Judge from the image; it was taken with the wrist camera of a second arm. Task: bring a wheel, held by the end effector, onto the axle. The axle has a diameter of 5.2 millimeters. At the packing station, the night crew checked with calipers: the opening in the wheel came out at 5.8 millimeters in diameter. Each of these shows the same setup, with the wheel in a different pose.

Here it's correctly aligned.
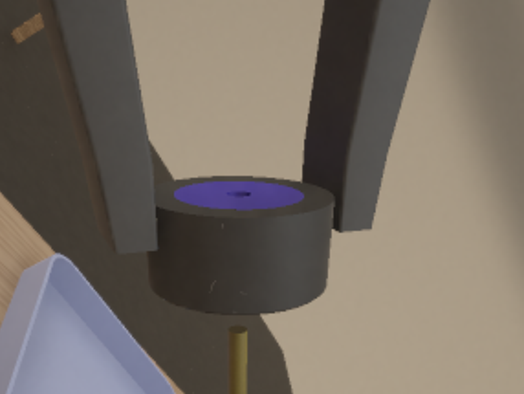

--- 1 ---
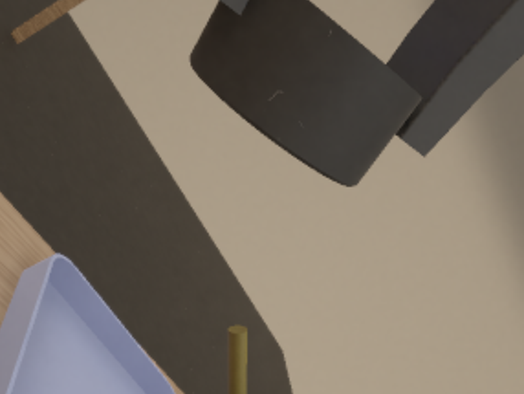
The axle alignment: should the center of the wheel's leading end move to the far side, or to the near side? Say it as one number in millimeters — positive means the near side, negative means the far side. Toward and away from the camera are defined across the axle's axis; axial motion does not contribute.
-1.2
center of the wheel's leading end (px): (275, 124)

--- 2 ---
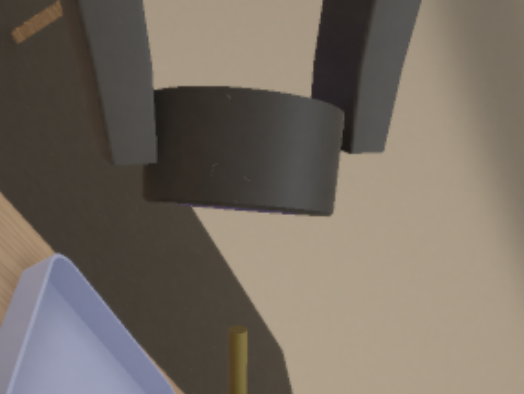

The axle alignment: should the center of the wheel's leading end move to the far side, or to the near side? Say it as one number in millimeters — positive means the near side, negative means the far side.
-1.3
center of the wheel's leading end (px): (238, 209)

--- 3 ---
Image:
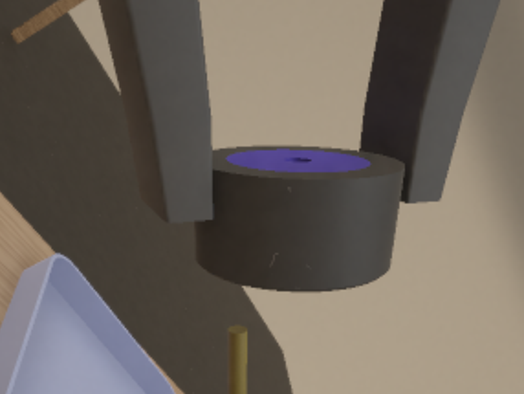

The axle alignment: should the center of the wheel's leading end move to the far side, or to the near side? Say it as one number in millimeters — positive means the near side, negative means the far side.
-9.7
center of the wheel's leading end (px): (292, 259)

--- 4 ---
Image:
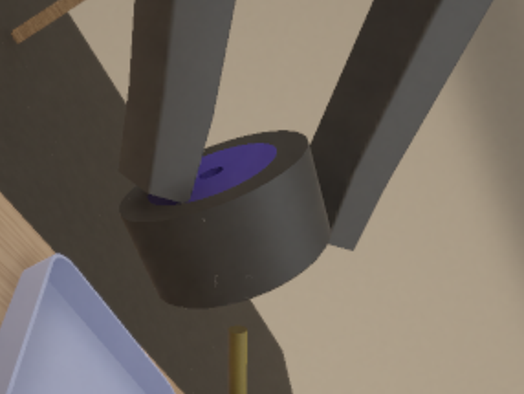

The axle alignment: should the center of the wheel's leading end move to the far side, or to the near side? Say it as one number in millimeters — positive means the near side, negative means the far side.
-2.3
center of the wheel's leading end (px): (241, 258)

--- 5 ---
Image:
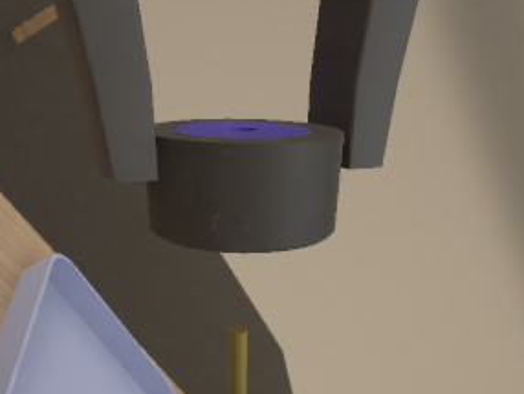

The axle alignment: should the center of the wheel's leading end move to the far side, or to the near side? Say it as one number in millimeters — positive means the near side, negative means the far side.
0.7
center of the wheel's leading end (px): (242, 226)

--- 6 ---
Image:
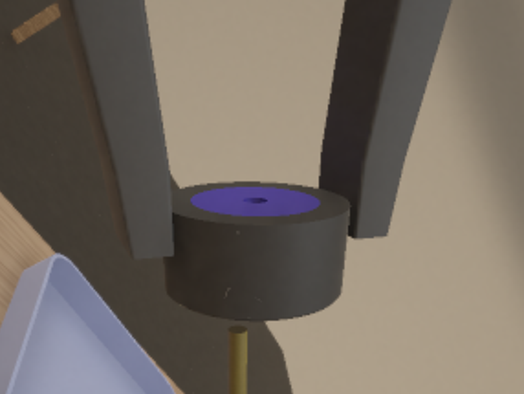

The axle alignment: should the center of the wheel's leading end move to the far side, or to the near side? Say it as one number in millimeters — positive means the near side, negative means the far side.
0.3
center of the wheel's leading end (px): (253, 287)

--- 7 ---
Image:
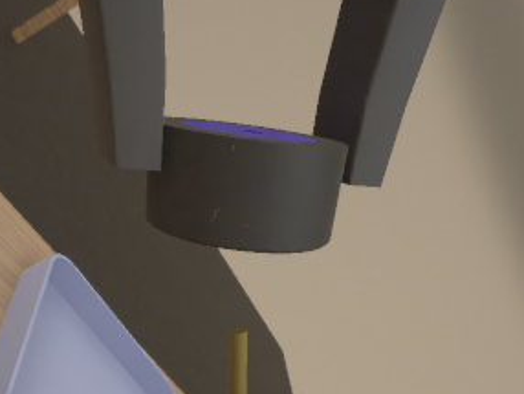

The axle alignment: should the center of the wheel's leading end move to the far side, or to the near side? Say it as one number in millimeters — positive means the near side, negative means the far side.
0.2
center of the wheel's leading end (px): (238, 228)
